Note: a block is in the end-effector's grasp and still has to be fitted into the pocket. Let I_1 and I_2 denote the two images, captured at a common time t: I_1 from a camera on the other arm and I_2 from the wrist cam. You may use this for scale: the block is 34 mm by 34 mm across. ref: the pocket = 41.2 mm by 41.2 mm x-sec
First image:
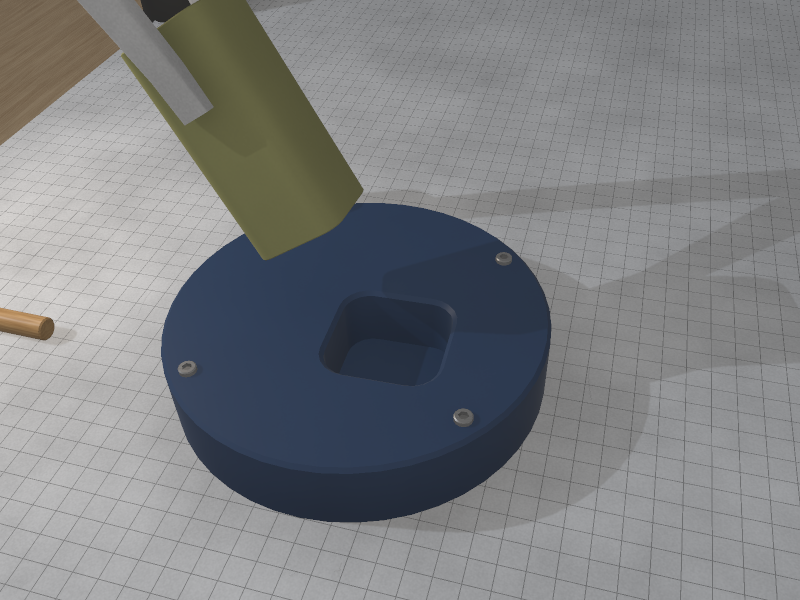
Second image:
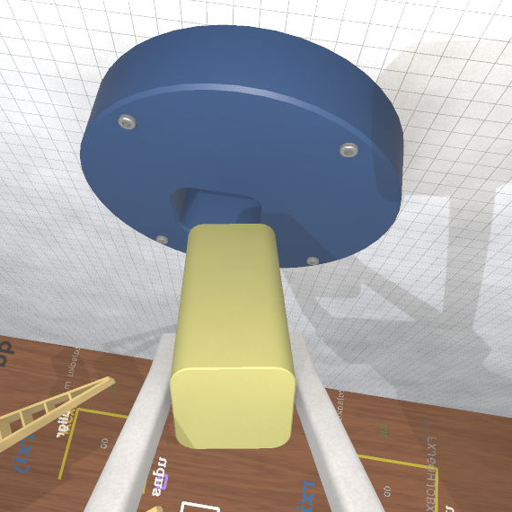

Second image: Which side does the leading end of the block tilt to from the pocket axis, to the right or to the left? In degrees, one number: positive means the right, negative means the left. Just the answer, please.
-5
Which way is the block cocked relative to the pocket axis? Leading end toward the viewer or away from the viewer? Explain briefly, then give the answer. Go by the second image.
If it were straight, the block would be seen about 66° from end-on
It's seen about 33° from end-on
Its tail end leans 66 - 33 = 33° toward the viewer, so its leading end points away from the viewer
Answer: away
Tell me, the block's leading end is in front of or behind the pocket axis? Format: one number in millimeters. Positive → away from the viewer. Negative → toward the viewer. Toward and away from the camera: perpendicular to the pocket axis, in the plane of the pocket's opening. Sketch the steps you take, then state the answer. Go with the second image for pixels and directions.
The second image: leading end at (231, 260), pocket at (217, 216)
The first image: leading end at (314, 224), pocket at (389, 335)
Let g be the gap along the axis, d the offset away from the second image's camera, and s the offset to the right in the second image
s ≈ 9.5 mm
In the second image it looks 16.2 mm out along the axis: 0.88 g + 0.48 d - 0.01 s = 16.2
In the first image it looks -23.5 mm across the axis (right is positive): 0.92 d + 0.4 s = -23.5
Solving: g = 34.7 mm, d = -29.7 mm
Answer: -29.7
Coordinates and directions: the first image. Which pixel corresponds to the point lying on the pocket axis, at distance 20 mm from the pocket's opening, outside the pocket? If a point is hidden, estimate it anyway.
(386, 292)
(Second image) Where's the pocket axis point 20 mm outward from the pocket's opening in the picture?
(210, 253)
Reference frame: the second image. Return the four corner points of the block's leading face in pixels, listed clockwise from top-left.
(187, 223), (276, 223), (272, 294), (191, 294)
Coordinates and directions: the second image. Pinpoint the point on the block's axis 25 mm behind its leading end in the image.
(232, 298)
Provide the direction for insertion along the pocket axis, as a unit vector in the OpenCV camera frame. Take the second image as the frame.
[0.16, -0.92, 0.36]
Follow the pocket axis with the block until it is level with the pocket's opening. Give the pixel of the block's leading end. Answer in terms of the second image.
(244, 186)
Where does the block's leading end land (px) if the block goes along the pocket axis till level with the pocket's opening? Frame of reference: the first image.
(324, 300)
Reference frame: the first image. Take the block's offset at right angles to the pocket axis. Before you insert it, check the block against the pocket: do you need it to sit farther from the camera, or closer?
Closer
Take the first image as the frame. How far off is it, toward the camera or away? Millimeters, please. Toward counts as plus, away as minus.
-21.9 mm
